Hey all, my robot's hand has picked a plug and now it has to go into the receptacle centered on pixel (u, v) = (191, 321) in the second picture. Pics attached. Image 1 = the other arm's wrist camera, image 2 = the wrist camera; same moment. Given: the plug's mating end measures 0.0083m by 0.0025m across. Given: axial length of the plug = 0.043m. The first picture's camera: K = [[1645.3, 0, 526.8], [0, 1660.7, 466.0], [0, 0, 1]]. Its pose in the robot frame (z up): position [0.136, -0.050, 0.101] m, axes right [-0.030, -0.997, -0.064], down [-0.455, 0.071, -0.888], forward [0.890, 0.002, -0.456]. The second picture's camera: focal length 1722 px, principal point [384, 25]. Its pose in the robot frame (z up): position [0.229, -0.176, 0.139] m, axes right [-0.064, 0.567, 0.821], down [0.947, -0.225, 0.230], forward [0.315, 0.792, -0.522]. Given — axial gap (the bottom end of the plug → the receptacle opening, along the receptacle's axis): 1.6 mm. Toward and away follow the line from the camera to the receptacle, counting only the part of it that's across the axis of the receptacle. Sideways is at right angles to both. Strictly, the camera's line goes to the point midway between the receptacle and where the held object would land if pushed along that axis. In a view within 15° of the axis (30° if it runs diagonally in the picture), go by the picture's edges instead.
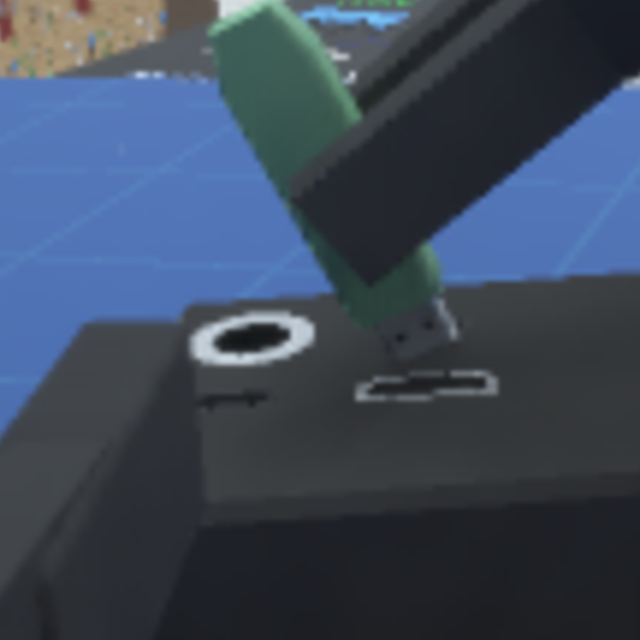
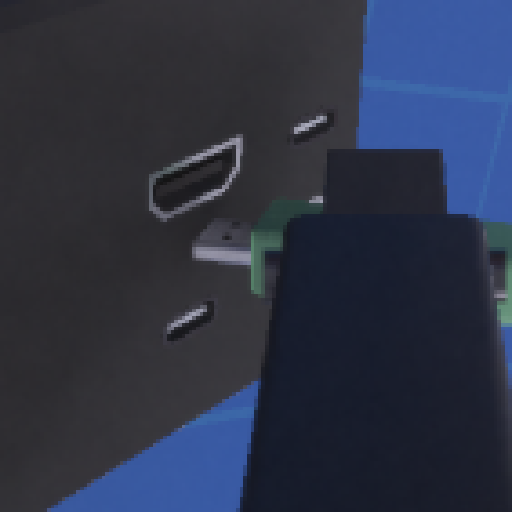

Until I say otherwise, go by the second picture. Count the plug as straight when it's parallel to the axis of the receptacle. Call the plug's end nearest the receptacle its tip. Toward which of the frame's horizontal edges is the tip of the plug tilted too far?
Toward the bottom edge

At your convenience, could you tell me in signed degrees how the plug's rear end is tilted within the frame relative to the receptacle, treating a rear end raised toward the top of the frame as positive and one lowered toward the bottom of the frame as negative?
+14°

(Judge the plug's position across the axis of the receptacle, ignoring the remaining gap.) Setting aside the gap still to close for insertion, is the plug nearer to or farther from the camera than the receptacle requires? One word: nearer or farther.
nearer

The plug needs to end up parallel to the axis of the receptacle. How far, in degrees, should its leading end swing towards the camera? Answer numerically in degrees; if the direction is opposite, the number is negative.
-17

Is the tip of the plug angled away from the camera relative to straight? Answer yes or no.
no
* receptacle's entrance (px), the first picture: [430, 325]
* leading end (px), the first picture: [428, 349]
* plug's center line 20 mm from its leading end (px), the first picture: [346, 202]
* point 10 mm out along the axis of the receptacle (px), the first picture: [423, 248]
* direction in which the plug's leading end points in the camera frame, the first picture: [0.43, 0.77, 0.47]
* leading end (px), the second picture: [203, 238]
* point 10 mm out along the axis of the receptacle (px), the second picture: [258, 349]
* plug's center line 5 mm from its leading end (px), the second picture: [246, 243]
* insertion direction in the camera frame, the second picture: [-0.82, -0.23, 0.52]
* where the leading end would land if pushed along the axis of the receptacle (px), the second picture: [193, 234]
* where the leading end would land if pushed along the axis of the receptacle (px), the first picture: [429, 362]

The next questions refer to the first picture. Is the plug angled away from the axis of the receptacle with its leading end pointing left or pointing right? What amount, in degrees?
22 degrees right

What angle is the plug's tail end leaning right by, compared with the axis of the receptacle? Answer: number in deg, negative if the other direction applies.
-22
